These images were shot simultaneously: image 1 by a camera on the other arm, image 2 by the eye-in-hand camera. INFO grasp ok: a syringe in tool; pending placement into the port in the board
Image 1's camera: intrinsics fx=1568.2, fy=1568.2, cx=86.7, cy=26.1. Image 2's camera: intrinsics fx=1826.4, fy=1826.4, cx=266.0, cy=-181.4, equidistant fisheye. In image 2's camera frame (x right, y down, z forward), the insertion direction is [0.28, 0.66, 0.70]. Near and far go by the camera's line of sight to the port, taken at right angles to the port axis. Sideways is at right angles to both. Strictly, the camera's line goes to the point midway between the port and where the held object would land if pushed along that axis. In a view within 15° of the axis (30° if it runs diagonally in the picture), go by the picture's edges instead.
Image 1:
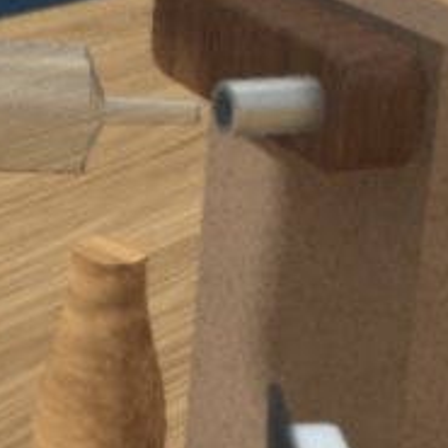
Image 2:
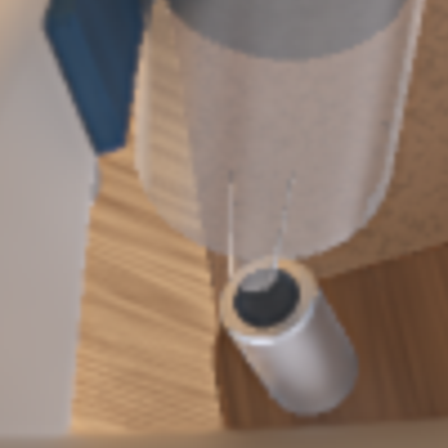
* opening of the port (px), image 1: (222, 109)
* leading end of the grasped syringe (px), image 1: (198, 113)
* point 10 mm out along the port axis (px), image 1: (166, 113)
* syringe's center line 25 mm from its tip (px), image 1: (39, 107)
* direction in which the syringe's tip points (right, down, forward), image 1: [1.00, 0.04, 0.07]
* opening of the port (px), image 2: (266, 297)
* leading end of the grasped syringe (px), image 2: (252, 272)
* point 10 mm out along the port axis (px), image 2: (234, 244)
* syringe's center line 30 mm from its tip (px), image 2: (273, 59)
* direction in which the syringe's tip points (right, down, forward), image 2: [-0.06, 0.72, 0.69]
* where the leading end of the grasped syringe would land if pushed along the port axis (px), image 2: (266, 294)
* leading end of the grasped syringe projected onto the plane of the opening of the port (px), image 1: (222, 111)

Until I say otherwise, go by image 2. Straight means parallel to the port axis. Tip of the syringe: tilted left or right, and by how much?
Left by 18.7°

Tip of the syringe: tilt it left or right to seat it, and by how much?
Right by 18.7°
